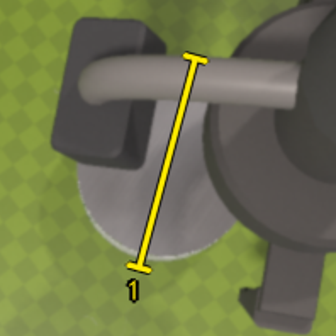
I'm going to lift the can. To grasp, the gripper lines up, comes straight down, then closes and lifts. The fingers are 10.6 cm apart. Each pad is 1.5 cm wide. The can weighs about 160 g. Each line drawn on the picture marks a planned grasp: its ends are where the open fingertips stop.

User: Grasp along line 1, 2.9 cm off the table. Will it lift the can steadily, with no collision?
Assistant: Yes
